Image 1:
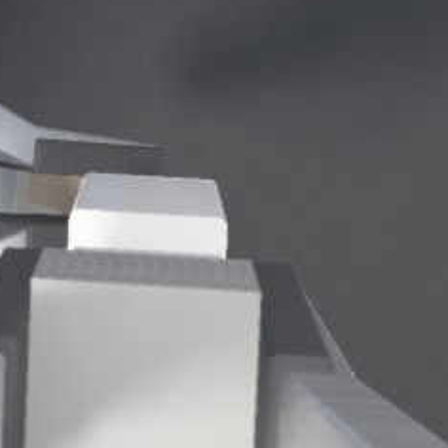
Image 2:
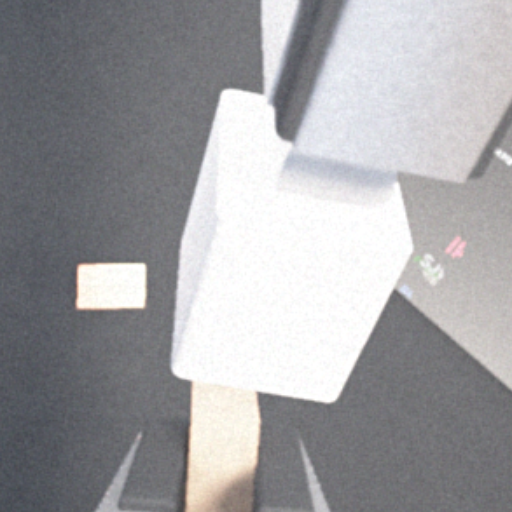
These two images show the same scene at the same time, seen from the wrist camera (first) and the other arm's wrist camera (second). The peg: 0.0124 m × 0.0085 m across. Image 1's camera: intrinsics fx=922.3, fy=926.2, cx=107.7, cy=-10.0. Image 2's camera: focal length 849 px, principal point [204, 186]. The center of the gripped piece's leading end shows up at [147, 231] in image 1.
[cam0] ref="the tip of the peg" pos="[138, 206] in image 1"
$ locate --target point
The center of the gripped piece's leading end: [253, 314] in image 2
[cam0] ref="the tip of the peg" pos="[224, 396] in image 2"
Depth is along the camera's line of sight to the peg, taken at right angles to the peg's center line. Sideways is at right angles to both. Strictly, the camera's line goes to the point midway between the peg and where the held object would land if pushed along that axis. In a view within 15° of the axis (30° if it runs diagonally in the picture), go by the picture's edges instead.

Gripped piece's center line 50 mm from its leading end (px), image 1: [142, 352]
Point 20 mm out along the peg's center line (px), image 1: [189, 220]
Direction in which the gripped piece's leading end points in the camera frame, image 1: [0.06, -0.04, 1.00]
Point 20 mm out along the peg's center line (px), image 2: [234, 253]
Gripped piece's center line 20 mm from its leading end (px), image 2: [298, 193]
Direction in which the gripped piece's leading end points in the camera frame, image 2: [-0.21, 0.76, 0.62]
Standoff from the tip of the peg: 13.6 mm
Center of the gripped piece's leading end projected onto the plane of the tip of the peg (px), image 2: [246, 414]
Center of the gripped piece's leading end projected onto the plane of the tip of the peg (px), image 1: [115, 220]
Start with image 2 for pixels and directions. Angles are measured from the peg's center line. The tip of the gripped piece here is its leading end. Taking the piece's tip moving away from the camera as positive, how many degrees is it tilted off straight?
26.4°
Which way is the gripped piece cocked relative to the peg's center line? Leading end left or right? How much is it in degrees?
Left, 10.8°
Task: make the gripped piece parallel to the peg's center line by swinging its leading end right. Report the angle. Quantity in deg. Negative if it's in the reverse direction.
10.8
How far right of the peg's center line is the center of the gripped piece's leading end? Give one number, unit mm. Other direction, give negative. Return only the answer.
3.0
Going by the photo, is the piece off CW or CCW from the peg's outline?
It's off 1.6° CCW.
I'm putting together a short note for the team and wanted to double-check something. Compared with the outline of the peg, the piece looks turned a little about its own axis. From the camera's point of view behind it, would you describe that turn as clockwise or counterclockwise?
Counterclockwise
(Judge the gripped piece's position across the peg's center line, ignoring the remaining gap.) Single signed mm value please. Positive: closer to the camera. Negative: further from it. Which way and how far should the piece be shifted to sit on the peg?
-4.5
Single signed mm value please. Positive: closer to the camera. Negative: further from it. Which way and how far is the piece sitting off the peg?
4.5
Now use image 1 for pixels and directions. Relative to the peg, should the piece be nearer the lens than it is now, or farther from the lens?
Farther
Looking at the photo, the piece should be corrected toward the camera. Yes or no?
No
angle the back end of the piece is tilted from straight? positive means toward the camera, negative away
+24.0°
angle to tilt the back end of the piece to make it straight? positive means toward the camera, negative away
-24.0°
